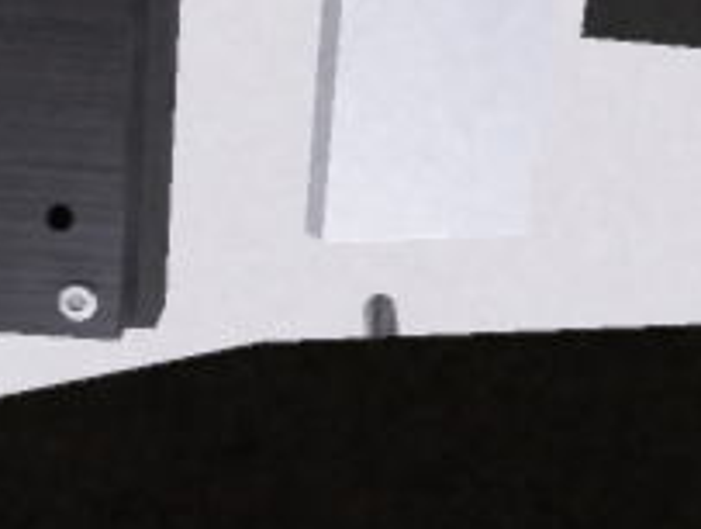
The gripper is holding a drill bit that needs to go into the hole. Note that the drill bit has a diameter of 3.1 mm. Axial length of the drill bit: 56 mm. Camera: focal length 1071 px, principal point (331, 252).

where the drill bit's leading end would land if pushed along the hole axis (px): (355, 219)
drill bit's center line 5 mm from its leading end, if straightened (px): (384, 324)
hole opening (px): (58, 217)
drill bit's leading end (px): (379, 308)
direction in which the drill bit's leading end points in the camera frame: [0.01, -0.27, 0.96]
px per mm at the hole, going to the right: 7.8
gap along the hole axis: 42 mm
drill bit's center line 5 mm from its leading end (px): (381, 327)
